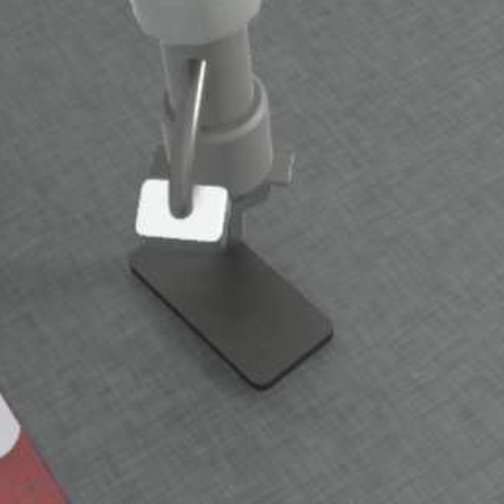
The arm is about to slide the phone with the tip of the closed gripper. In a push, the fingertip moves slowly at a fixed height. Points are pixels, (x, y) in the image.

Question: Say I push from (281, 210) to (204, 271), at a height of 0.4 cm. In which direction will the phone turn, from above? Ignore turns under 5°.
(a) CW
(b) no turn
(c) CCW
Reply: c

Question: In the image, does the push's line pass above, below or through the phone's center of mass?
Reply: Above it

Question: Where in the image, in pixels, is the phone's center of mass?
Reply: (229, 295)
